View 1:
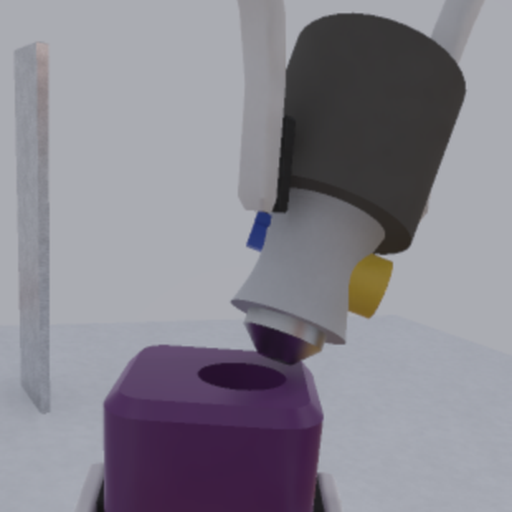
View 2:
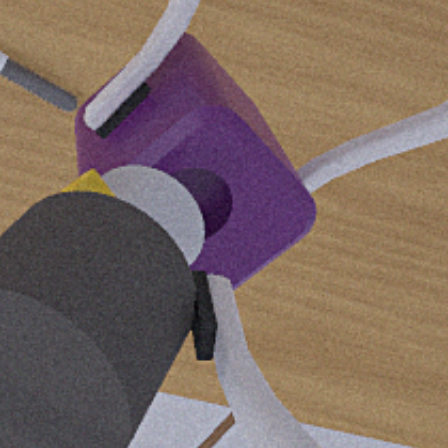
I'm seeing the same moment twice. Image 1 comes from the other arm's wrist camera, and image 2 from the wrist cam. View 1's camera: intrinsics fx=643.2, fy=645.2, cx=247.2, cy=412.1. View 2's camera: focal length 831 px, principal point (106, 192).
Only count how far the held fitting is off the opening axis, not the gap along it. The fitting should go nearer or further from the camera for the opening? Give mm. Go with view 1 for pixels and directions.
Nearer, 4.0 mm.
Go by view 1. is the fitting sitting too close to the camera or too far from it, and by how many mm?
too far from the camera, 4.0 mm
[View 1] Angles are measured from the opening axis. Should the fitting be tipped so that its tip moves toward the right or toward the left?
Its tip should move toward the right.
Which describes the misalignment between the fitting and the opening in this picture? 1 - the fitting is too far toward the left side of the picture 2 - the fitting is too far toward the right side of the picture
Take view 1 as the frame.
2
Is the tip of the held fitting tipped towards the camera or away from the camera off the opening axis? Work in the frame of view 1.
towards
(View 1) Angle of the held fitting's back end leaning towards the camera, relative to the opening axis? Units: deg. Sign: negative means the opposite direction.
-21
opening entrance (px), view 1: (241, 375)
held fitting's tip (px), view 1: (274, 359)
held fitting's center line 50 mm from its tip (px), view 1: (371, 94)
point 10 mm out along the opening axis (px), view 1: (245, 319)
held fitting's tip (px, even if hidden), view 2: (156, 205)
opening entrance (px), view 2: (191, 206)
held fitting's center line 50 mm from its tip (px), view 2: (29, 374)
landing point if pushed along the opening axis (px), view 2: (155, 199)
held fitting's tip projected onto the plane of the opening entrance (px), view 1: (273, 371)
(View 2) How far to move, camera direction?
3.3 mm away from the camera.
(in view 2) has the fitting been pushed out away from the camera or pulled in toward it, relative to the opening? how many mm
pulled in toward the camera, 3.3 mm
